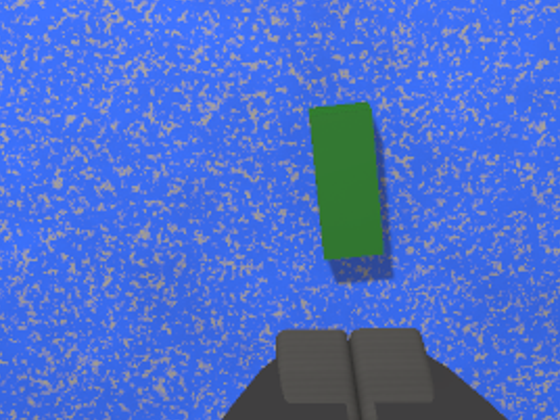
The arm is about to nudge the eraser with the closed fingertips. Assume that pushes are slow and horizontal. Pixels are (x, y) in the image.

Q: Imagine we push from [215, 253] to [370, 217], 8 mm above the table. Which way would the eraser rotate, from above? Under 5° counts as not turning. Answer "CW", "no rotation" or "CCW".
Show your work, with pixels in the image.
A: In the image, it goes mostly right.
The center of mass is at [346, 181].
The push's line passes below the center of mass.
Pushing right, below the center of mass, turns it counterclockwise.
Answer: CCW
